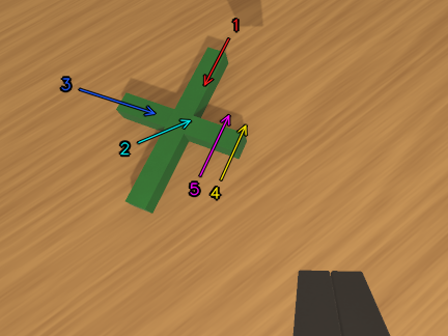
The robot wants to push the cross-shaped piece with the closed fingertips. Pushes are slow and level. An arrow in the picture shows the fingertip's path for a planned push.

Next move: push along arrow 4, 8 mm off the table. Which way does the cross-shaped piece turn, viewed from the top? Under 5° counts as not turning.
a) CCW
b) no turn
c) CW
a
